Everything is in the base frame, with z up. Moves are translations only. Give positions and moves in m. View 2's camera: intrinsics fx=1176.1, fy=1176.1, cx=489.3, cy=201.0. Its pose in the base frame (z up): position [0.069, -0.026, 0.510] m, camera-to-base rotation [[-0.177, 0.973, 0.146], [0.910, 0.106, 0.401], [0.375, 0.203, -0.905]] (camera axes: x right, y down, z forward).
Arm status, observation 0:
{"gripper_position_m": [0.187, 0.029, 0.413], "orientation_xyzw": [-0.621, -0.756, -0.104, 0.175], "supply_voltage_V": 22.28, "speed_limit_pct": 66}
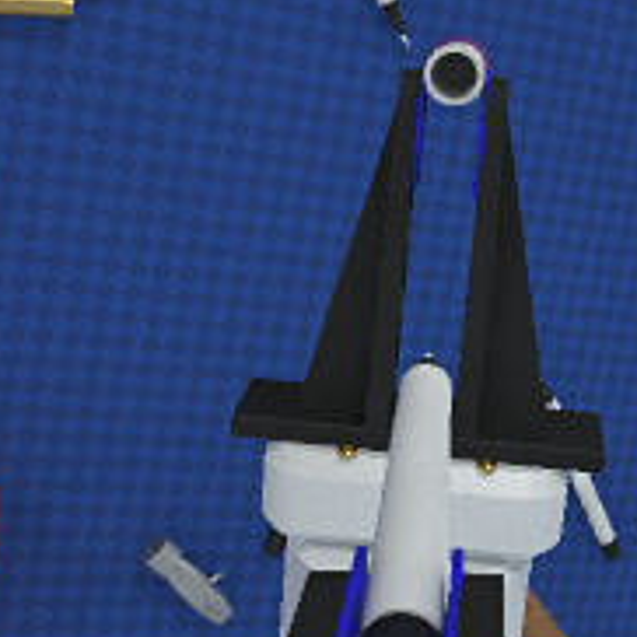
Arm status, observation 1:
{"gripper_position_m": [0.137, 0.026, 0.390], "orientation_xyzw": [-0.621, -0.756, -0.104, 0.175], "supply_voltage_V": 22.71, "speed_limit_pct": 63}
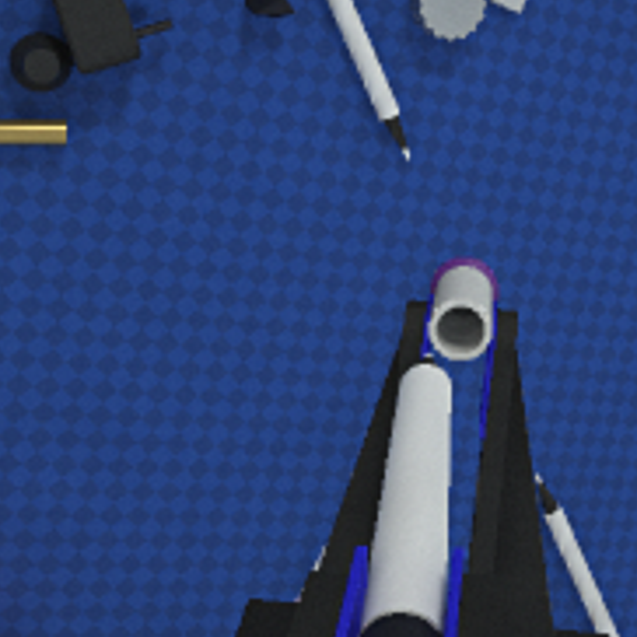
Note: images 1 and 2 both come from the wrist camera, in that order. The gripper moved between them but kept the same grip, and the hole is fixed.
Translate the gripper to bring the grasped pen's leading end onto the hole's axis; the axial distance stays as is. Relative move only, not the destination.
[-0.007, 0.005, 0.002]
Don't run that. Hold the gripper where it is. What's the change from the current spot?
[0.000, 0.000, 0.000]
